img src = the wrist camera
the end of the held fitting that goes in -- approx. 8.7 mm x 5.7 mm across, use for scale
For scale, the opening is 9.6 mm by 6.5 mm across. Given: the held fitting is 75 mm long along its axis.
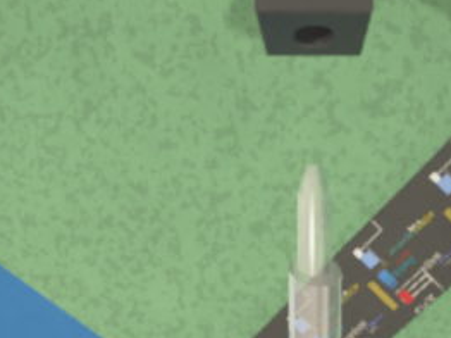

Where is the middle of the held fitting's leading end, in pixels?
(314, 164)
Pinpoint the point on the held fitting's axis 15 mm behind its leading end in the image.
(314, 253)
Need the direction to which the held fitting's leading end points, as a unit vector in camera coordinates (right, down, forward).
[0.00, -0.96, -0.28]
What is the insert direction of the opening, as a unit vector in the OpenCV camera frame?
[-0.01, -1.00, -0.07]
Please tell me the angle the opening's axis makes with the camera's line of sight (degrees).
71
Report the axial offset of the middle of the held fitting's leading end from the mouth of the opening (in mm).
20.5
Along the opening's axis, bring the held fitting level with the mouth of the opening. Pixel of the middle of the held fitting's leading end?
(313, 36)
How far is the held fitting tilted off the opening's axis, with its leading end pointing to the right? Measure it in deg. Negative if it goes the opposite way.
0
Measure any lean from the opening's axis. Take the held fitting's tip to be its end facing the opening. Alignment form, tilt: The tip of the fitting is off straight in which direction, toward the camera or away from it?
The tip is off straight by 12° toward the camera.
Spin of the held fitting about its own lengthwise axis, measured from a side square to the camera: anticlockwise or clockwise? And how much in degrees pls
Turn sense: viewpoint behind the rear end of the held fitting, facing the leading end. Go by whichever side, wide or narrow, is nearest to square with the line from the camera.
5° clockwise
